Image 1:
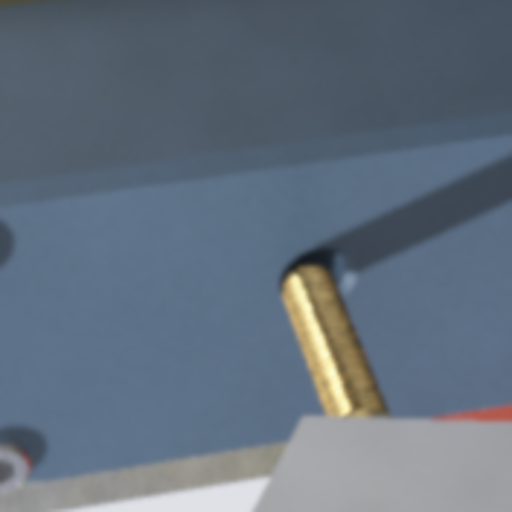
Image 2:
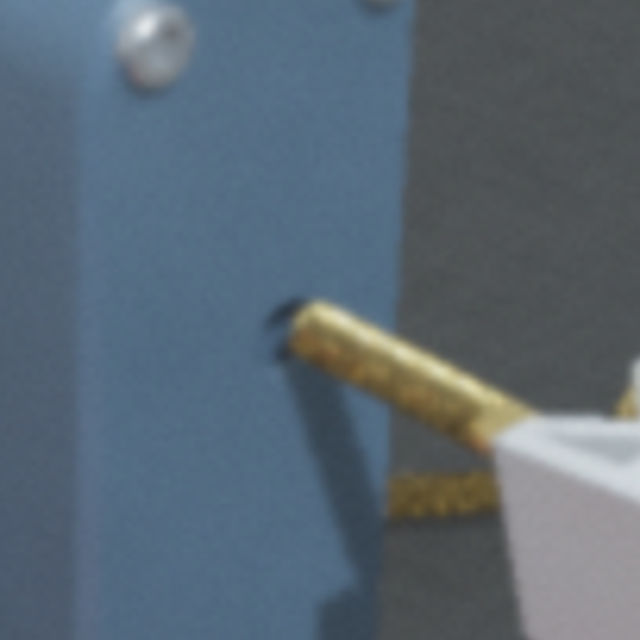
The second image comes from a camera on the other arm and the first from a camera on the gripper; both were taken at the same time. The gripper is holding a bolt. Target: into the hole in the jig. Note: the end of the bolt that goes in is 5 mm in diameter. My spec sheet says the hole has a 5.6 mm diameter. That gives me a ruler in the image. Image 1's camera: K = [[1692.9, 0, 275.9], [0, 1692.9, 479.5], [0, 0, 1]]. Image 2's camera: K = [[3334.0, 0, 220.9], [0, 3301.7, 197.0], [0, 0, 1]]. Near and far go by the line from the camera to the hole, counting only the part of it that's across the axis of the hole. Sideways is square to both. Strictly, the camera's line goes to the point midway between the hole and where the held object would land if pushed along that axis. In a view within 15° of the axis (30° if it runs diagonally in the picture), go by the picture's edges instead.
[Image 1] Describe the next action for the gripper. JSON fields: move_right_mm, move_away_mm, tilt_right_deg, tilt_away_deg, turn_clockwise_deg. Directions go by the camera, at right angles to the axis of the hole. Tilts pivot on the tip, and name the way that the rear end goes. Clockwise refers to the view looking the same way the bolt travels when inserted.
{"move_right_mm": 1.1, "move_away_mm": 1.1, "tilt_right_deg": -1, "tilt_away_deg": 1, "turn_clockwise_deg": 0}
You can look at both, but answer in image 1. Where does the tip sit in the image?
[308, 287]
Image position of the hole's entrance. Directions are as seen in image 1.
[318, 279]
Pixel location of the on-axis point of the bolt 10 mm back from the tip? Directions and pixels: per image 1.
[335, 355]
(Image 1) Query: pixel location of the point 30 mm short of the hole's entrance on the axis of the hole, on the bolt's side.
[405, 508]
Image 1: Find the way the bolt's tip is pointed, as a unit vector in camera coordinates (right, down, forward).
[-0.21, -0.66, 0.72]
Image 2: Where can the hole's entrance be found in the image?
[287, 338]
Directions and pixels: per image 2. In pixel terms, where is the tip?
[311, 330]
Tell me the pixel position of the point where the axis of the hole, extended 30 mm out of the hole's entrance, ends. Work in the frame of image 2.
[559, 490]
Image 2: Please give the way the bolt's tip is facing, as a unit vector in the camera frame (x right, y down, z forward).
[-0.69, -0.35, 0.63]
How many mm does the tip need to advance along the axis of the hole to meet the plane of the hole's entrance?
2 mm
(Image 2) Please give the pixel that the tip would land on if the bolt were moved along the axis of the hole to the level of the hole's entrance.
[294, 321]
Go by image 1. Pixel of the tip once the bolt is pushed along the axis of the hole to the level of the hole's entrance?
[303, 274]
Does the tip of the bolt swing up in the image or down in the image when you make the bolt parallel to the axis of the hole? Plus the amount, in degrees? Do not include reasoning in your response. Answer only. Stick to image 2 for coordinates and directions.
1° up
